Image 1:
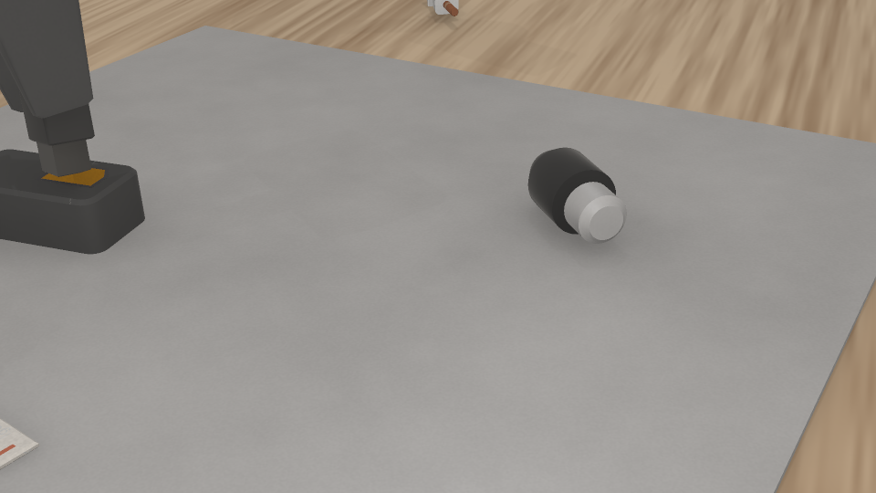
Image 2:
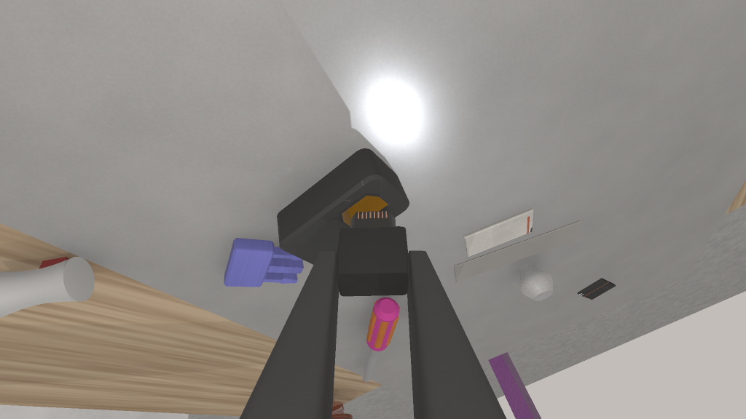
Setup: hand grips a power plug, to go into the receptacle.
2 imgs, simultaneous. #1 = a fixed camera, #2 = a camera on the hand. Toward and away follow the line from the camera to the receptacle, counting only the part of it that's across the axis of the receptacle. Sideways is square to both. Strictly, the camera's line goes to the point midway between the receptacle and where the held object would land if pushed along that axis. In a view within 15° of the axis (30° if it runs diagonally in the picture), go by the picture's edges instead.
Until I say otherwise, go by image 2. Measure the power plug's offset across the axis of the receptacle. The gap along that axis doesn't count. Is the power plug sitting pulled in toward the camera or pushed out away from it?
Pushed out away from the camera, 3.6 mm.

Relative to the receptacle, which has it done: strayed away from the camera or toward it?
away

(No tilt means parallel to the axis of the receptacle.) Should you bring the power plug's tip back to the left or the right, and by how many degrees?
The left, 13°

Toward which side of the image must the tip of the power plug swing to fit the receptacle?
Left

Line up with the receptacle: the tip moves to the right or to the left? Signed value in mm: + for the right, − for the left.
-2.6

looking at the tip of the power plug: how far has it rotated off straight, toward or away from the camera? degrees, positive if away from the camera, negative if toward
+7°

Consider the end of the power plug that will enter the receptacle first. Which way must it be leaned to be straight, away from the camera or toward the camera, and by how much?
Toward the camera, 7°

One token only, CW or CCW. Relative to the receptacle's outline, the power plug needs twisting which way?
CCW

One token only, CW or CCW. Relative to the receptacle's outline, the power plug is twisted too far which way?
CW
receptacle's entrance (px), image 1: (76, 174)
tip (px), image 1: (68, 170)
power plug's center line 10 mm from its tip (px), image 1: (61, 137)
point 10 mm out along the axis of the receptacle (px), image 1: (70, 144)
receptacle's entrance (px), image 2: (362, 210)
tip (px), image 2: (372, 220)
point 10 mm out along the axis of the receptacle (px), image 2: (368, 230)
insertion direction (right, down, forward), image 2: [-0.25, -0.71, 0.66]
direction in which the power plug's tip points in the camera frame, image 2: [0.00, -0.69, 0.73]
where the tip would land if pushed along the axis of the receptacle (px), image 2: (370, 214)
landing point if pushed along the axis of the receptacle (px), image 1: (70, 181)

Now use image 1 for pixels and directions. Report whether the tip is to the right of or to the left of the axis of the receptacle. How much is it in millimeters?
2.2 mm left
